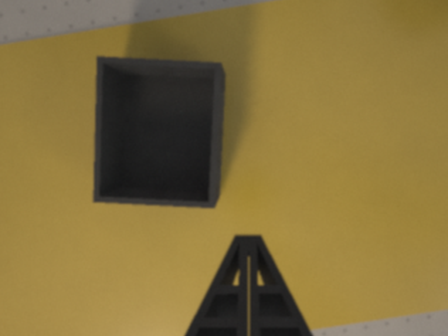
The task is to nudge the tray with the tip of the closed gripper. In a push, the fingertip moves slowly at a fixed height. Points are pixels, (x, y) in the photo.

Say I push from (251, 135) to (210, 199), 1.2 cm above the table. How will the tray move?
It slides, and turns clockwise by about 15° (seen from above).

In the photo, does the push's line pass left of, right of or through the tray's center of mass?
Right of it

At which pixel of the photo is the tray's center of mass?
(166, 133)

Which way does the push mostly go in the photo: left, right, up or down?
down
